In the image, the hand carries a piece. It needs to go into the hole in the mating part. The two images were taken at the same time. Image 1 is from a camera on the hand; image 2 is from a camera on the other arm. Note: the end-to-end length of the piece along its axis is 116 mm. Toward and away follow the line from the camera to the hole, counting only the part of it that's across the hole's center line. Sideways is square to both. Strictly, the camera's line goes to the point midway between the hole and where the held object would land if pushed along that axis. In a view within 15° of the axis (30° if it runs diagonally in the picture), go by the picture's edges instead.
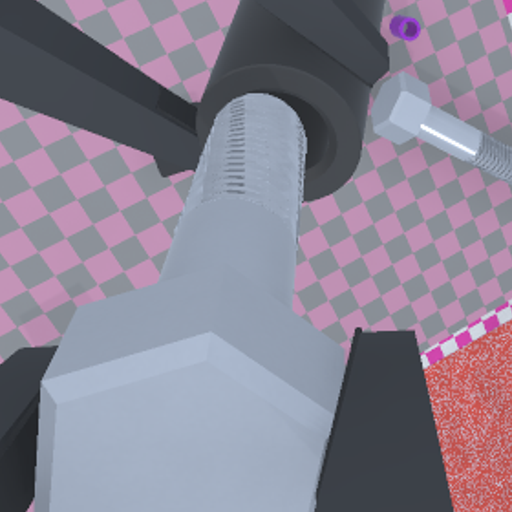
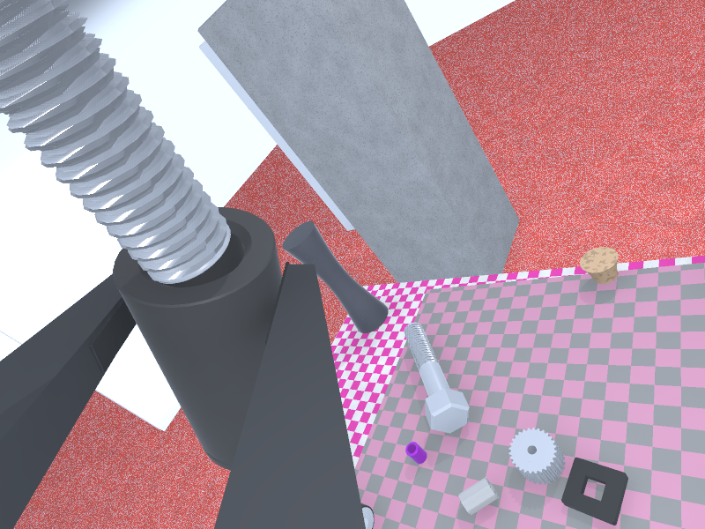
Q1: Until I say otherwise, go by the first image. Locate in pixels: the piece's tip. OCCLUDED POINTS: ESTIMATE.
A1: (260, 137)
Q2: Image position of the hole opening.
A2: (279, 139)
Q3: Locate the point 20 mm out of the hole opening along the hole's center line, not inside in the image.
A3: (264, 194)
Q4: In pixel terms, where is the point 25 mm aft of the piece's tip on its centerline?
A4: (251, 178)
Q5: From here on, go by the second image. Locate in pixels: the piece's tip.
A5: (191, 251)
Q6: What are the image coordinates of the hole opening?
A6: (196, 249)
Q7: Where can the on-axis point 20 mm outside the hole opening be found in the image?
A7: (169, 171)
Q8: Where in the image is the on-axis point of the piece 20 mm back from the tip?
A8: (132, 178)
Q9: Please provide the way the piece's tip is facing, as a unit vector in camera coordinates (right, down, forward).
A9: [0.29, 0.65, 0.70]
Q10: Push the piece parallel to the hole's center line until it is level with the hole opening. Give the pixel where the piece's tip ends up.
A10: (195, 260)
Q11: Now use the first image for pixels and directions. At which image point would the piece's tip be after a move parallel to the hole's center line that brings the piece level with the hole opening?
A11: (262, 129)
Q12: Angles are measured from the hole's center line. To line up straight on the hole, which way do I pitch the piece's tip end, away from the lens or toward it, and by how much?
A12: Toward the lens, 17°
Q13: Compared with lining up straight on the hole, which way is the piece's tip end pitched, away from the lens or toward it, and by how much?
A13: Away from the lens, 17°
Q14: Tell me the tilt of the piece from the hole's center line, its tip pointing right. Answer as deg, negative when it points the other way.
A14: -2
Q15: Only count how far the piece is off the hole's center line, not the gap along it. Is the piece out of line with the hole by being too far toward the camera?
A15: Yes
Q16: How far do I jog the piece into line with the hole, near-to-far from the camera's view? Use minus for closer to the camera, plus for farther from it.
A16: +0.9 mm
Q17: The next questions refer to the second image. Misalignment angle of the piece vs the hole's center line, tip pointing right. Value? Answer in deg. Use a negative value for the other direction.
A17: +17
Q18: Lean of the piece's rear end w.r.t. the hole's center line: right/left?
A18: Left
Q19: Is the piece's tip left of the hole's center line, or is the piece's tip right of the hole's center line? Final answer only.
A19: Left
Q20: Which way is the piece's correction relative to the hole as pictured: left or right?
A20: Right
